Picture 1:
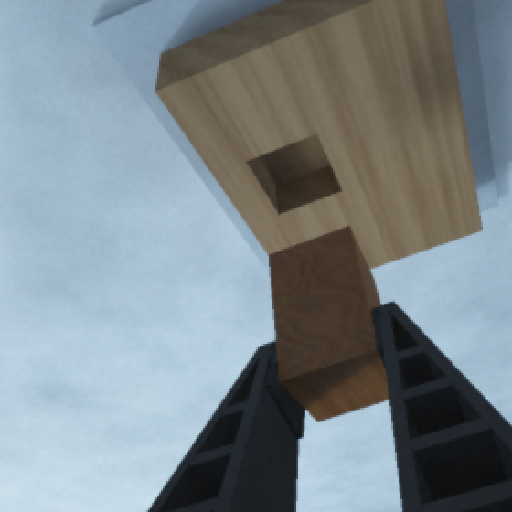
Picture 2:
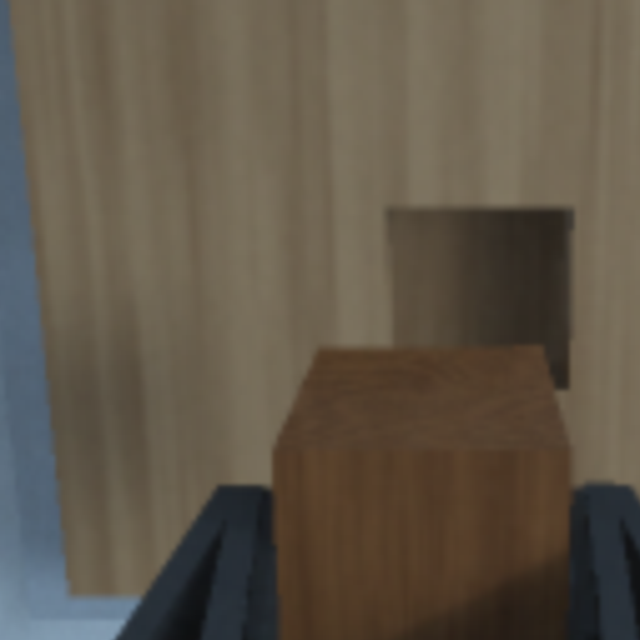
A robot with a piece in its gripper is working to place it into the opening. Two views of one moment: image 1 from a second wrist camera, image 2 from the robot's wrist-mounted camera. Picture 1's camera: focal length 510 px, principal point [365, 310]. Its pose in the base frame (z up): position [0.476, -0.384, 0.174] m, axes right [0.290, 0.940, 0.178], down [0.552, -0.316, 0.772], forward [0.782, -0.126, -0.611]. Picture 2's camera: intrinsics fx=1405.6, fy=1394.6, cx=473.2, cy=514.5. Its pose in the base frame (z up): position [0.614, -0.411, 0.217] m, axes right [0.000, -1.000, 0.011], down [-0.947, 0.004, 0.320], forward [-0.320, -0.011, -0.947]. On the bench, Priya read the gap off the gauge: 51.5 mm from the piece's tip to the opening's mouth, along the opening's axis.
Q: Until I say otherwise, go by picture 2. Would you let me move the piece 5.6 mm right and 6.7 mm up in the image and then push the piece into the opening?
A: Yes. It's already straight, so go ahead.
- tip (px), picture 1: [324, 267]
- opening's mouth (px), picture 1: [296, 176]
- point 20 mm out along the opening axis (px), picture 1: [302, 215]
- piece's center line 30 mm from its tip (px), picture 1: [340, 359]
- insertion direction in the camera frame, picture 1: [-0.18, -0.77, 0.61]
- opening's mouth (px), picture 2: [479, 300]
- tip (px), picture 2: [431, 453]
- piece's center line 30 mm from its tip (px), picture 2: [425, 554]
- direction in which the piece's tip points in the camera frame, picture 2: [-0.01, -0.32, 0.95]
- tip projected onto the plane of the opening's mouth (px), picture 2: [438, 349]
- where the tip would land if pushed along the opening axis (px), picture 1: [304, 155]
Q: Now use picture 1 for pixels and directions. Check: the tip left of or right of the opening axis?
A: right
